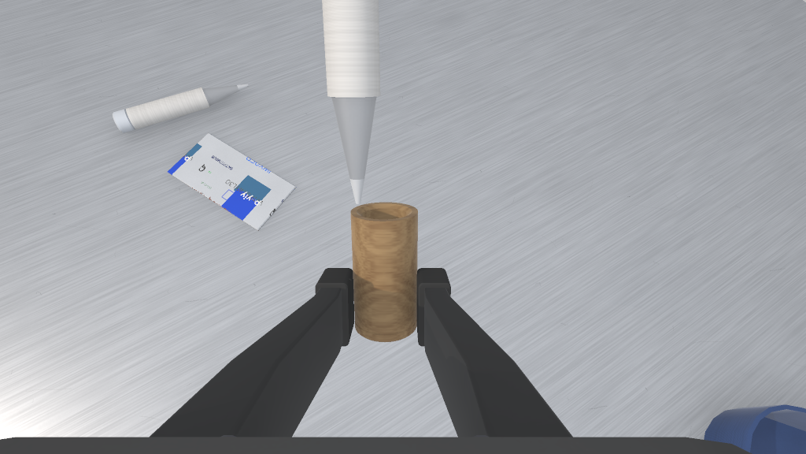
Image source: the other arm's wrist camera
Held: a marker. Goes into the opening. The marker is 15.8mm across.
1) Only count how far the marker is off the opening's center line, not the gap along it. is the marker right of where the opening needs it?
no
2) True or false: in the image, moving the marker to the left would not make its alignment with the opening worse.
False
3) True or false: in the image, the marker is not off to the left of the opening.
False
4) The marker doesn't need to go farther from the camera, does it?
Yes, it does.
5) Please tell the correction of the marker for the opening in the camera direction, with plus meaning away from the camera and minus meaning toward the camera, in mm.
+9.3 mm
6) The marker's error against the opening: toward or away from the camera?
Toward
